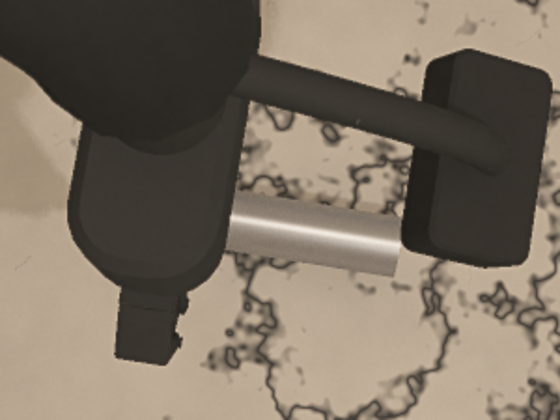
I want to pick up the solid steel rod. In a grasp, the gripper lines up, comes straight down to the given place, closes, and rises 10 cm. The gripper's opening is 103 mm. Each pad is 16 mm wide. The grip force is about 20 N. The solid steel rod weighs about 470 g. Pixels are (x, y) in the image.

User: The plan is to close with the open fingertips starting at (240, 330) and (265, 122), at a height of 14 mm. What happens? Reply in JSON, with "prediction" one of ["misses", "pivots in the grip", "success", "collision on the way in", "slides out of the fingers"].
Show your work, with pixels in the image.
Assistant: Way in: clear.
The fingers overlap it by 16 mm from their tips.
Width at the pads: 29 mm
Once gripped, the pads press on it head-on.
Weight: about 470 g
Center of mass: (309, 232), 28 mm horizontally from the middle of where it's gripped
The pads can hold that.
Answer: {"prediction": "success"}
